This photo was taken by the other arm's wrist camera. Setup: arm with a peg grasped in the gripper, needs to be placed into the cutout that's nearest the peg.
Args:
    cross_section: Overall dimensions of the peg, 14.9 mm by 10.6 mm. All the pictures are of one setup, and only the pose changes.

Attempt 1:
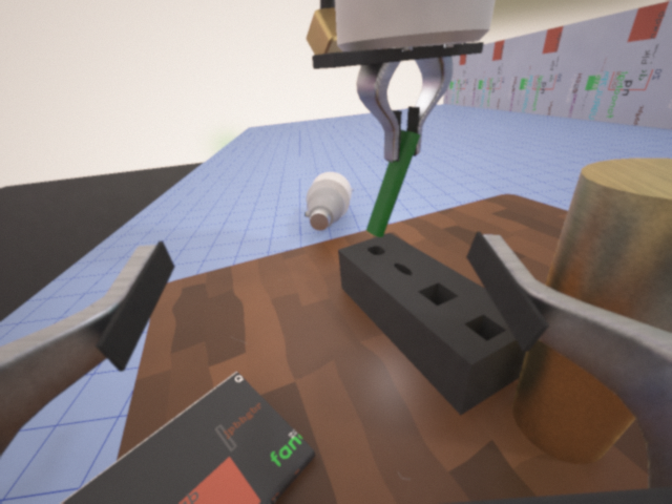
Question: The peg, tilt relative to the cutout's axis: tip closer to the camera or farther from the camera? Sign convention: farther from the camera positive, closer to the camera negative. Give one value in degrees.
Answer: -8

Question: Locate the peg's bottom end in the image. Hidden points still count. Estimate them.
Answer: (374, 233)

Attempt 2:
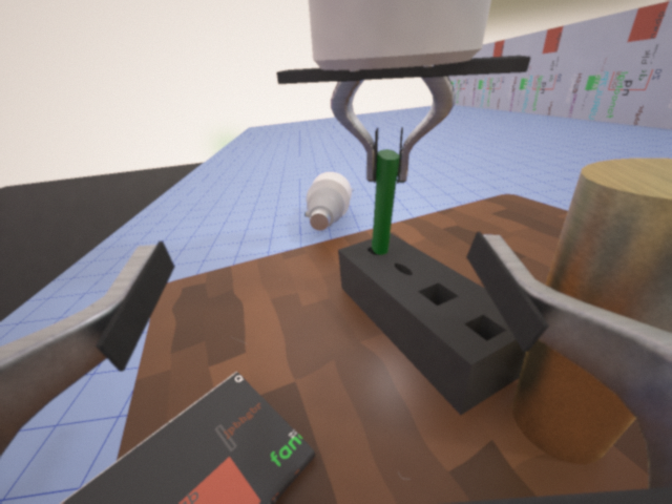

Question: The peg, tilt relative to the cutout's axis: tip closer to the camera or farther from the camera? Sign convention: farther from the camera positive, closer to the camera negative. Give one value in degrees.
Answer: +11

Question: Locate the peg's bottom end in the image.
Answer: (379, 248)

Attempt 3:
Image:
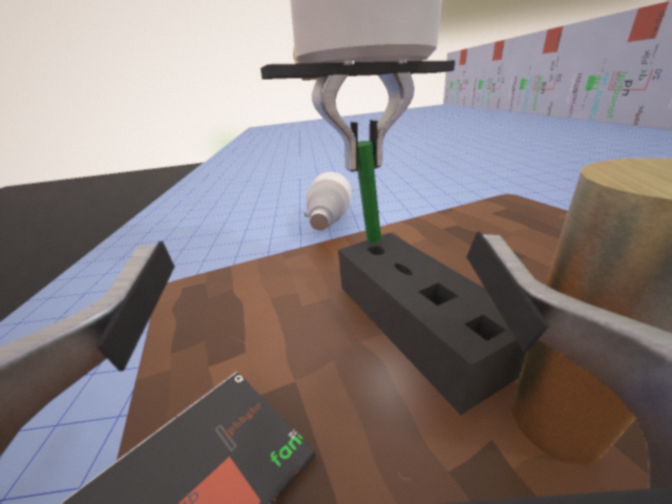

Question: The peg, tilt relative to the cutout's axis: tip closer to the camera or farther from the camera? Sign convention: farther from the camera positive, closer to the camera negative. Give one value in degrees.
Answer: +3

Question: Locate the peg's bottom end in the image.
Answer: (373, 237)
